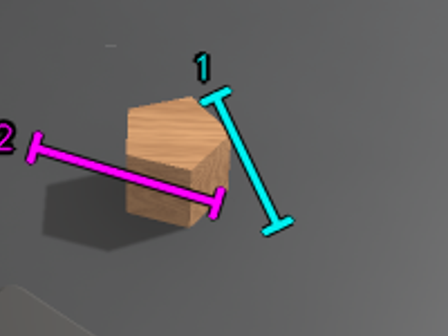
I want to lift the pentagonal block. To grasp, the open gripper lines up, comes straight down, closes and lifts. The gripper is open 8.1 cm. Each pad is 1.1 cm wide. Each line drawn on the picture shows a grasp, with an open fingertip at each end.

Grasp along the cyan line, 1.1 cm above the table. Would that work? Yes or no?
No
